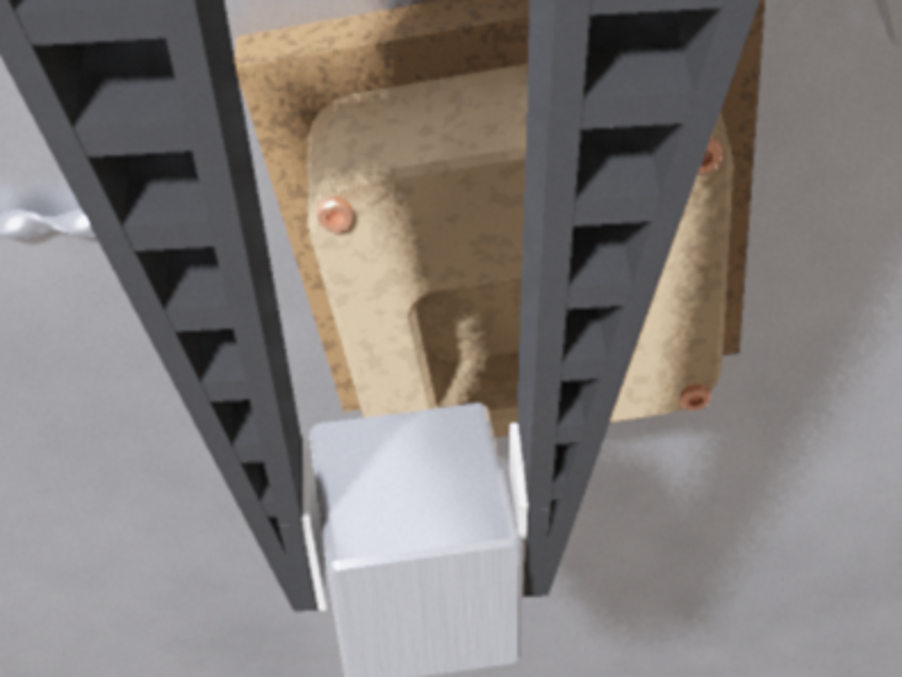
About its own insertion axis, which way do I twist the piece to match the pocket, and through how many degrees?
Counterclockwise, through 7.0 degrees.
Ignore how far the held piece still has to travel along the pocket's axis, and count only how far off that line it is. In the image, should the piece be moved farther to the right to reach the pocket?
Yes
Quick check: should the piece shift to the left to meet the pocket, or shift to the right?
It should shift to the right.
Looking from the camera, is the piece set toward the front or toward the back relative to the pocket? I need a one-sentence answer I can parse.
It is set toward the front.
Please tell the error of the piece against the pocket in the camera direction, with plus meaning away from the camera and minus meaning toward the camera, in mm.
-23.7 mm
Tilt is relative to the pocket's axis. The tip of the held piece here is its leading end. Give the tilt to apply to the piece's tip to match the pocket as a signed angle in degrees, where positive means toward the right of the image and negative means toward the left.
+5.7°
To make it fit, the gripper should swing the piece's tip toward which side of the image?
Right
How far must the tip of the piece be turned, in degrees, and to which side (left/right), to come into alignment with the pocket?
5.7 degrees, right
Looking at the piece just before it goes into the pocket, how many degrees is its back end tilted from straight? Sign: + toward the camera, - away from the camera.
+6.7°
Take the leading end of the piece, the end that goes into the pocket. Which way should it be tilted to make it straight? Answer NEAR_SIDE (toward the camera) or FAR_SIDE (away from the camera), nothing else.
NEAR_SIDE
